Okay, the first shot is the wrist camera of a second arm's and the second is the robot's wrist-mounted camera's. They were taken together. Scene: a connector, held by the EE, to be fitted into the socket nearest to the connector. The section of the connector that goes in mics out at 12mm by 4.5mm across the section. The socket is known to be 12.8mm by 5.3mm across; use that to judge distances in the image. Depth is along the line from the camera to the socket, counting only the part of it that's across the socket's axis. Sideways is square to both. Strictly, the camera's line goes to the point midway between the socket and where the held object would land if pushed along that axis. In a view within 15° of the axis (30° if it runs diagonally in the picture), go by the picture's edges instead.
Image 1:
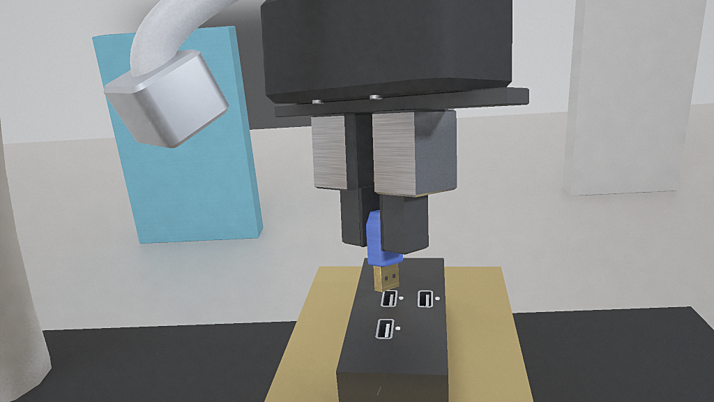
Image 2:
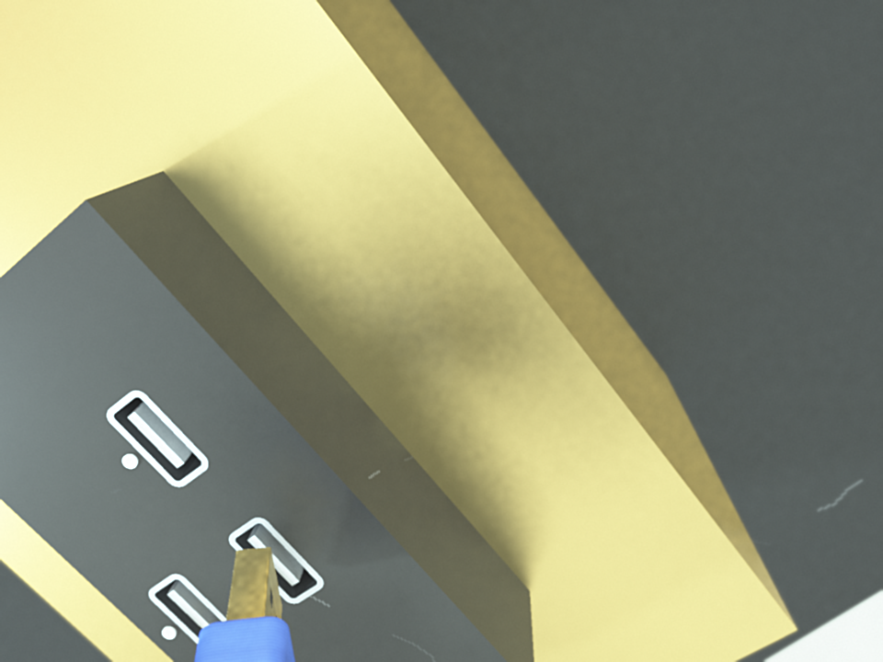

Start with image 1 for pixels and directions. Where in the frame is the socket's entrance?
(389, 298)

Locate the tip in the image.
(387, 288)

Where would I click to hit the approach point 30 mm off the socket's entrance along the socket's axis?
(386, 239)

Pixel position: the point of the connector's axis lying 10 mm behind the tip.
(386, 267)

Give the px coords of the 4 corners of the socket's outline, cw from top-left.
(384, 291), (395, 291), (394, 305), (382, 305)

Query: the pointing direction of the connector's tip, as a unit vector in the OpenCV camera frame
[0.06, 0.99, 0.10]

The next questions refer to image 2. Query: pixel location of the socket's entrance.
(276, 561)

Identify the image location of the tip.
(260, 578)

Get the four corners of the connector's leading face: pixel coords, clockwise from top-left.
(236, 548), (271, 545), (282, 606), (249, 610)

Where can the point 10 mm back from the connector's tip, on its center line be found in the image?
(253, 642)

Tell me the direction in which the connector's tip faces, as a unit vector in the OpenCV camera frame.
[-0.12, -0.52, 0.85]

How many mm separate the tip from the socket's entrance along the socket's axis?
6 mm

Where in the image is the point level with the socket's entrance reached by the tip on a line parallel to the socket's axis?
(272, 551)

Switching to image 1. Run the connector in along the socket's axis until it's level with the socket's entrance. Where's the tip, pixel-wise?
(387, 300)

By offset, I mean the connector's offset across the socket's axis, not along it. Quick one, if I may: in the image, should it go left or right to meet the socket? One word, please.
right

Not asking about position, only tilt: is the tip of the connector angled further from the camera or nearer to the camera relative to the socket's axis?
nearer

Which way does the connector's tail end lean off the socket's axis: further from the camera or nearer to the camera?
further

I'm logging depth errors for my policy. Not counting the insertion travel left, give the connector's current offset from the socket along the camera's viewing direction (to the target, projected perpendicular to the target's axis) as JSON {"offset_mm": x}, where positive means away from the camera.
{"offset_mm": -2}

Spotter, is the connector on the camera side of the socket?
Yes

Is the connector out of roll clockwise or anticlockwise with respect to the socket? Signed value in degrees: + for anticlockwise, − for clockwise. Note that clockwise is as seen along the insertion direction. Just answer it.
-37

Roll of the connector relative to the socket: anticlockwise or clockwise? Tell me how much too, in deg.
37° clockwise

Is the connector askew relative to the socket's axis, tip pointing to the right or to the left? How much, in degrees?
0°

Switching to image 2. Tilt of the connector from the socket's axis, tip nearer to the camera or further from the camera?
nearer

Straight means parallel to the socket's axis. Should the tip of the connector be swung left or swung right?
It should be swung right.

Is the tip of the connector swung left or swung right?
It's swung left.
